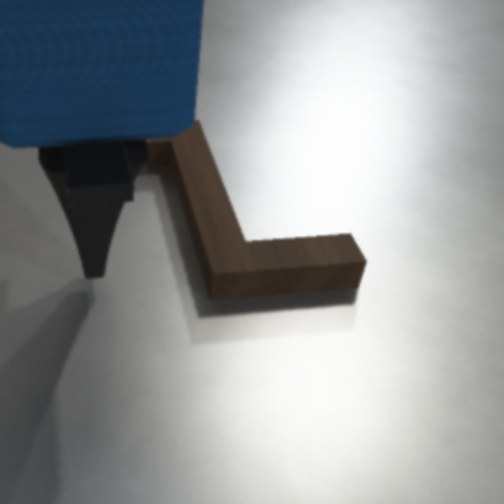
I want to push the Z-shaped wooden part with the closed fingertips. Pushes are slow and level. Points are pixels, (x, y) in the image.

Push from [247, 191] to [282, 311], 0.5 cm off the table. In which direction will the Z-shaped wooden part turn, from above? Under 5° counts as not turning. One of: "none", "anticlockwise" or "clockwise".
clockwise
